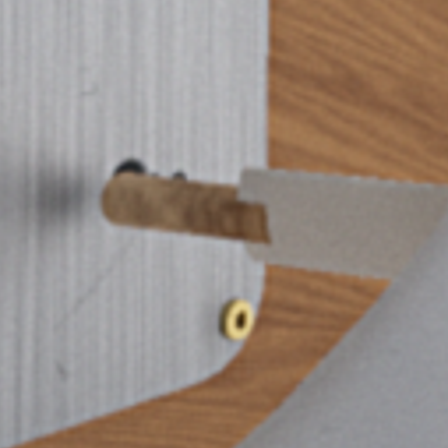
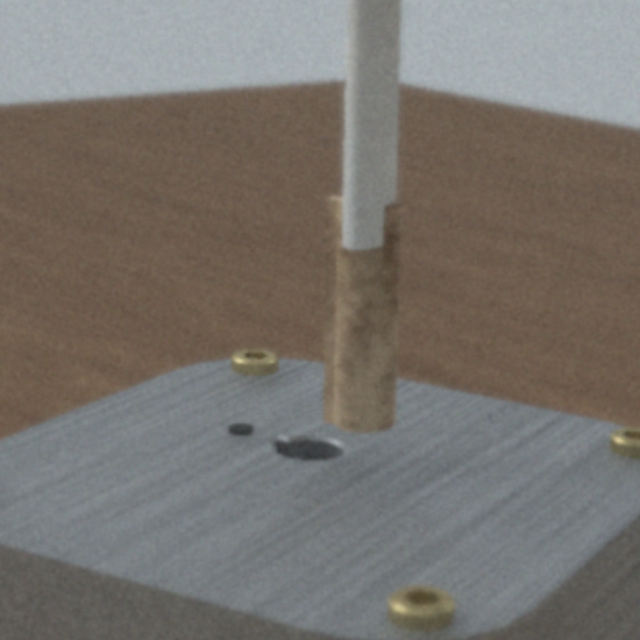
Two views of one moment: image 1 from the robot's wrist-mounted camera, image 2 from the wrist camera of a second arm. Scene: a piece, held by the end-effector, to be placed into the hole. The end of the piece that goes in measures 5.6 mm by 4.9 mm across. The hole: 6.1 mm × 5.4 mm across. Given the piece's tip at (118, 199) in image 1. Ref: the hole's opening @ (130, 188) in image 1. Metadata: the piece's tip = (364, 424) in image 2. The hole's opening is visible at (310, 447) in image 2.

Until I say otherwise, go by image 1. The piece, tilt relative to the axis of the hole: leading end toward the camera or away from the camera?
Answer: toward
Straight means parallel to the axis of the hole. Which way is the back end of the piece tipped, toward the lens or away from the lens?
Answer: Away from the lens
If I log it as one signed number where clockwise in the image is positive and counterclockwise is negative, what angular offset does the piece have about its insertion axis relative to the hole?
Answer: -14°
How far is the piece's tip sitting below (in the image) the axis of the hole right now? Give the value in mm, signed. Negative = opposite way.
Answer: +1.1
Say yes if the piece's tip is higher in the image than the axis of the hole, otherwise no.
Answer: no
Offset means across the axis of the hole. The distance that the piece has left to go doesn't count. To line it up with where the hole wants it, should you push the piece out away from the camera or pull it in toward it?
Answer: Push out
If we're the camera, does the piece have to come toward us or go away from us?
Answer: away from us
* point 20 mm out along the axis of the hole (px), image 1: (302, 206)
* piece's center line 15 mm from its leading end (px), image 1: (253, 214)
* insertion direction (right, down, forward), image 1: [-0.88, -0.03, 0.47]
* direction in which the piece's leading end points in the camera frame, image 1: [-0.90, -0.04, 0.44]
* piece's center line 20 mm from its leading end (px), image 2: (370, 171)
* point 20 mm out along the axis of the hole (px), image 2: (320, 201)
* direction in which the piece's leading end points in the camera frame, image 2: [-0.04, 0.97, 0.23]
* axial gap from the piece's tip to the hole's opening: 2.9 mm
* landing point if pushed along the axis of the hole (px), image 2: (362, 459)
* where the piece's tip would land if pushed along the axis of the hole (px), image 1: (94, 196)
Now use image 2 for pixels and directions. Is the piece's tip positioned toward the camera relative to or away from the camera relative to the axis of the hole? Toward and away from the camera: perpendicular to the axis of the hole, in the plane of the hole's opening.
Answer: toward
